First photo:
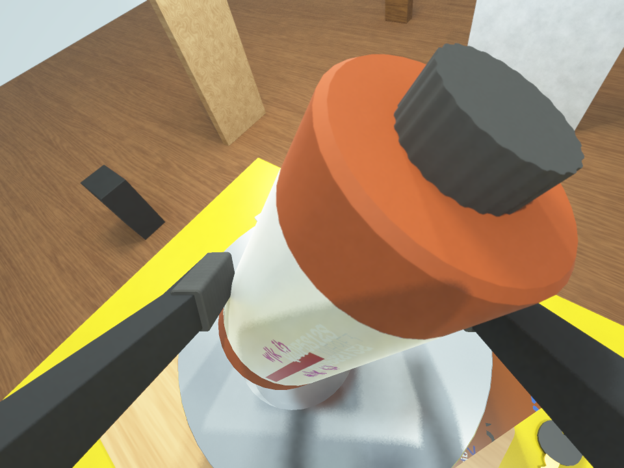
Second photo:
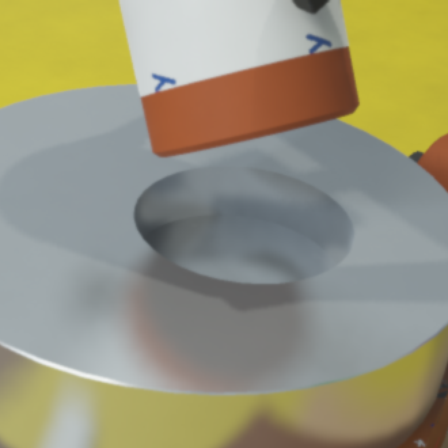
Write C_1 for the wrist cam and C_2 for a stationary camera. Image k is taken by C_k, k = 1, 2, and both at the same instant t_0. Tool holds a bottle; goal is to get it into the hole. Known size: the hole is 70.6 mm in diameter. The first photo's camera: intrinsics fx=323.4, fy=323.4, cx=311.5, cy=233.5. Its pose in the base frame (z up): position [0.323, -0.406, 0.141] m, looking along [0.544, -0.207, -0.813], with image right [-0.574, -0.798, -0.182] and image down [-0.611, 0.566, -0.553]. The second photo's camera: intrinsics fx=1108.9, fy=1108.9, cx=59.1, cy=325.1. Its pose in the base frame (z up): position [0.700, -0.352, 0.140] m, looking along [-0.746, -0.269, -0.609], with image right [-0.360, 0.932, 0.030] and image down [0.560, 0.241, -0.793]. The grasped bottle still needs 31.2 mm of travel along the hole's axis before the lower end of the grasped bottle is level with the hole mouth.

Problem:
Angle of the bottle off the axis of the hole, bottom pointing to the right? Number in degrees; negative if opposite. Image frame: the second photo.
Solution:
20.2
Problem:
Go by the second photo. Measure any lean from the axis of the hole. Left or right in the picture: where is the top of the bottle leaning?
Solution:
Left
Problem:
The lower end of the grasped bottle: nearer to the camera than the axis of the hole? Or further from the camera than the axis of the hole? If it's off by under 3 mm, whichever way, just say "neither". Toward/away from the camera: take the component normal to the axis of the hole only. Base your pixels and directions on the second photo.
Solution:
neither
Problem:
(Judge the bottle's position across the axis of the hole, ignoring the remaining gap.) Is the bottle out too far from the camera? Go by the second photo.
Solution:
No
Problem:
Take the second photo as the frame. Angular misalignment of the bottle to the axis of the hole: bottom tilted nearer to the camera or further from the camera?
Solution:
nearer
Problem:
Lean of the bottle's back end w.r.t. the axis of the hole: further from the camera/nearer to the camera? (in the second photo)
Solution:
further
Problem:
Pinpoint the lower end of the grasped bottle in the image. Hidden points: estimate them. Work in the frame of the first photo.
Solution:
(280, 323)
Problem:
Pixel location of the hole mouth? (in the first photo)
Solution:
(295, 342)
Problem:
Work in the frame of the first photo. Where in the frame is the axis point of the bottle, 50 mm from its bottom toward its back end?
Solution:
(317, 288)
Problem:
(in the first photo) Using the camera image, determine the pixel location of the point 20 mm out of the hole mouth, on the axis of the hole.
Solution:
(287, 331)
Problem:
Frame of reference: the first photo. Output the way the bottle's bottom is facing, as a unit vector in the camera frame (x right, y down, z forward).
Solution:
[-0.36, 0.49, 0.79]
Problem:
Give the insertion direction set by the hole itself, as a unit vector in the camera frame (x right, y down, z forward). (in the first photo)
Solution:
[0.18, 0.55, 0.81]
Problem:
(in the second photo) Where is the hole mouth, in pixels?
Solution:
(243, 220)
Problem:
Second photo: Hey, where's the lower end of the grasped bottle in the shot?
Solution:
(255, 135)
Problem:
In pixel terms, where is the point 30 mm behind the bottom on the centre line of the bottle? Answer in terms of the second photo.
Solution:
(235, 36)
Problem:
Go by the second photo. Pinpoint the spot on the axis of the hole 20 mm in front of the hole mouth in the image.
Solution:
(251, 165)
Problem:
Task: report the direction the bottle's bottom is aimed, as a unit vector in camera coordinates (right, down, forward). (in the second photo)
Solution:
[0.23, 0.96, 0.16]
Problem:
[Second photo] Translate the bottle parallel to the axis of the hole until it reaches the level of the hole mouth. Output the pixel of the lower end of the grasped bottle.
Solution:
(242, 222)
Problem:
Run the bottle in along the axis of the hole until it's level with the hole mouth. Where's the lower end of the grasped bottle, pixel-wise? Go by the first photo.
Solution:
(294, 340)
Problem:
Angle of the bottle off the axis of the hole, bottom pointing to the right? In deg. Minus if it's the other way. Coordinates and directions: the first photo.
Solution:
-31.7
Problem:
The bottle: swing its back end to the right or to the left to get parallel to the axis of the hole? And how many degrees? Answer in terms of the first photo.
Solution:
left, 31.7°
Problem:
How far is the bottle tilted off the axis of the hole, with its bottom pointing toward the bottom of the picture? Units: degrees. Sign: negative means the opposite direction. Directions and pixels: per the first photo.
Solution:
-2.3
